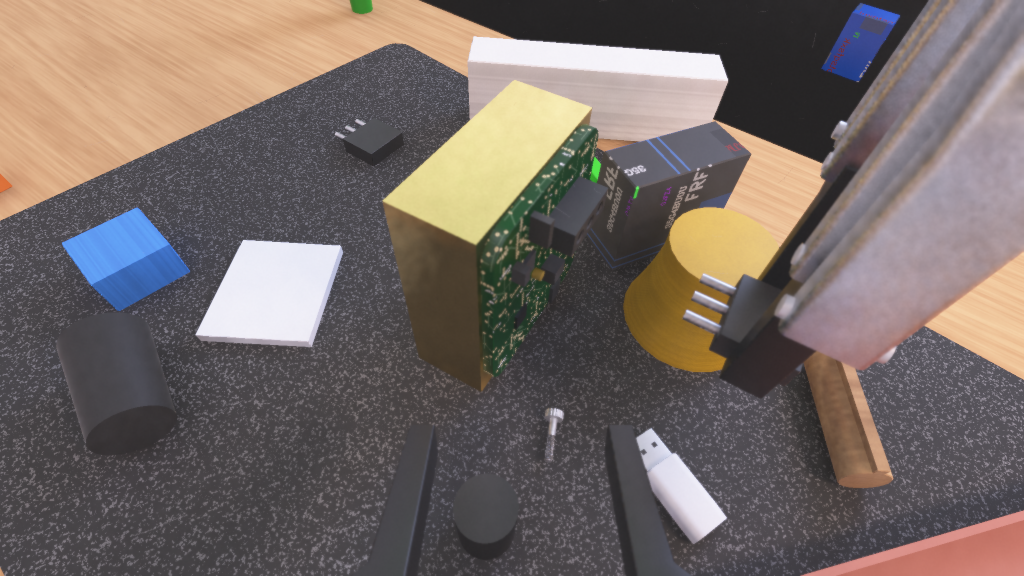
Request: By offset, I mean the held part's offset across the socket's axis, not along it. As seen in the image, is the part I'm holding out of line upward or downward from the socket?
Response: downward
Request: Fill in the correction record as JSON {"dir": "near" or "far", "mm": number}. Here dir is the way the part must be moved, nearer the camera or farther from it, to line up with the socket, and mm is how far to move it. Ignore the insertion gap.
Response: {"dir": "far", "mm": 11.3}
